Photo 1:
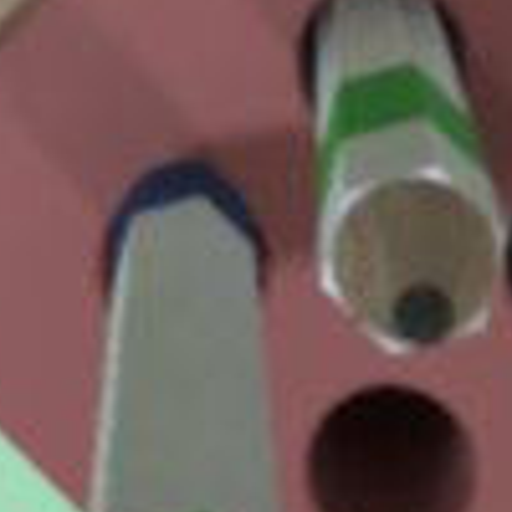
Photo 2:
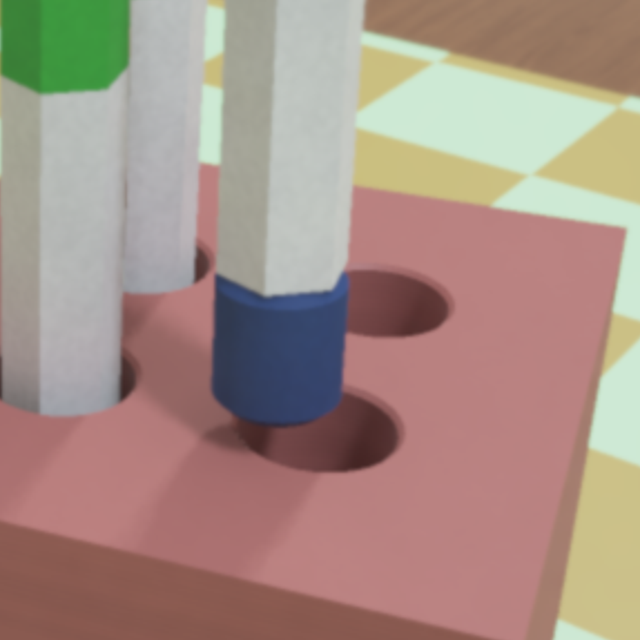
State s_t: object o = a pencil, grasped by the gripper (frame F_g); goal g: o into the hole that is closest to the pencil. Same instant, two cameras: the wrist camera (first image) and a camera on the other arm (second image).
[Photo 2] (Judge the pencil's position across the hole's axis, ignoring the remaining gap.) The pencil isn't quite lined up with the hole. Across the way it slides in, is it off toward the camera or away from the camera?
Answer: toward
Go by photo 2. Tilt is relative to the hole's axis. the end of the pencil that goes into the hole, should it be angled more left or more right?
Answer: left
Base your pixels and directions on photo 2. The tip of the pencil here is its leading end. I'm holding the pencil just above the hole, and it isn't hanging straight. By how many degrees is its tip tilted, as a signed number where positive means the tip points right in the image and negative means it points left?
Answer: 2°
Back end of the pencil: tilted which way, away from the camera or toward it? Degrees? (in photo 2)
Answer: Away from the camera, 2°
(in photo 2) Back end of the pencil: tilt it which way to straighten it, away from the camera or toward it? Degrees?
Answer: Toward the camera, 2°
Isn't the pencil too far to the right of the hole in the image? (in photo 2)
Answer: No
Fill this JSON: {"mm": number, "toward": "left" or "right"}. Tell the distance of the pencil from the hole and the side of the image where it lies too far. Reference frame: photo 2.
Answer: {"mm": 3, "toward": "left"}
